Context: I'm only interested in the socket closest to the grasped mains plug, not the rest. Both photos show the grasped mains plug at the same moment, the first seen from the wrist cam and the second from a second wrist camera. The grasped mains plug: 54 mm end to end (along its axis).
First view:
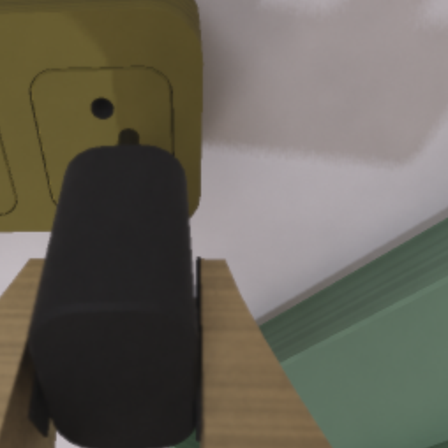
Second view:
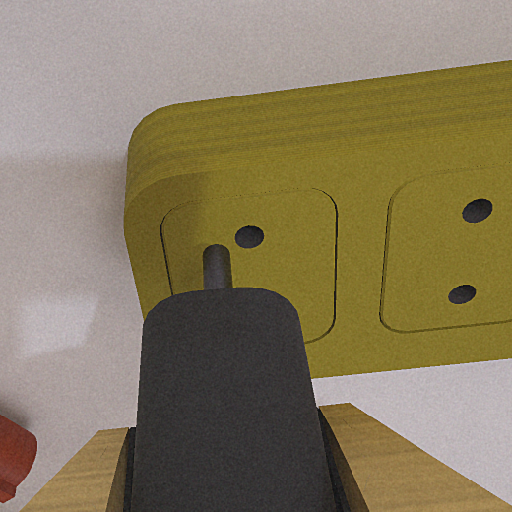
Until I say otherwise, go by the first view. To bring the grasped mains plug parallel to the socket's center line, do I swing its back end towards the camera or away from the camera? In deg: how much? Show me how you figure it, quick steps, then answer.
If it were straight, the grasped mains plug would be seen about 34° from end-on
It's seen about 34° from end-on
Its back end leans 34 - 34 = 0°
Final answer: 0°
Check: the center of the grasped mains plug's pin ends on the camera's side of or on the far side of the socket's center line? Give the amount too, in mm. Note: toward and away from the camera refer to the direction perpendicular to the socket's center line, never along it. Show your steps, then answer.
The first view: tip at (132, 176), socket at (106, 148)
The second view: tip at (221, 296), socket at (252, 279)
Let g be the gap along the axis, d the offset away from the first view's camera, and s the offset to the right in the first view
s ≈ 6.3 mm
In the first view it looks 4.6 mm out along the axis: 0.52 g + 0.85 d - 0.04 s = 4.6
In the second view it looks 2.0 mm out along the axis: 0.68 g - 0.71 d - 0.21 s = 2.0
Solving: g = 6.6 mm, d = 1.7 mm
Final answer: 1.7 mm to the far side
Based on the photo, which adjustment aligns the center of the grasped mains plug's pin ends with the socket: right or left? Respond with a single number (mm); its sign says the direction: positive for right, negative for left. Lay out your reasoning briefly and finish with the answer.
Tip at (132, 176), socket at (106, 148)
Gap along the axis ≈ 6.6 mm
Pushed straight in, it lands at (134, 159)
Its miss has a component of 28.7 px right
Scale that way ≈ 4.54 px/mm
Offset = 28.7 / 4.54 = 6.3 mm
Final answer: -6.3
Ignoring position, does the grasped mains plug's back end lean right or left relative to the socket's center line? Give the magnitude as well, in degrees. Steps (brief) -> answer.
Tip at (132, 176)
50 mm back along its center line: (120, 369)
If it were straight, that would be at (109, 369)
The difference has a component of 10.8 px right
At about 6.95 px/mm, that's 10.8 / 6.95 = 1.6 mm
Its back end leans asin(1.6 / 50) = 2° that way, so its tip points left
Final answer: 2° right
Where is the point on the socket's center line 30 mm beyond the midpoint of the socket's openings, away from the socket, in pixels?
(89, 236)
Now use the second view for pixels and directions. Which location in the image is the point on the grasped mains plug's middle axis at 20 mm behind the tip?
(227, 393)
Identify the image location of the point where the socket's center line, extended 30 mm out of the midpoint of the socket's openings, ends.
(277, 421)
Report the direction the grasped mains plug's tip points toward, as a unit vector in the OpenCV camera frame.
[0.01, -0.62, 0.79]
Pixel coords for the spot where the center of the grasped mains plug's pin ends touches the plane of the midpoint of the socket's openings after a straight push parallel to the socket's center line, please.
(218, 270)
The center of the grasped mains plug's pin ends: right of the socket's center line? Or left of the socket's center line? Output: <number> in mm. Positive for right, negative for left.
-5.7
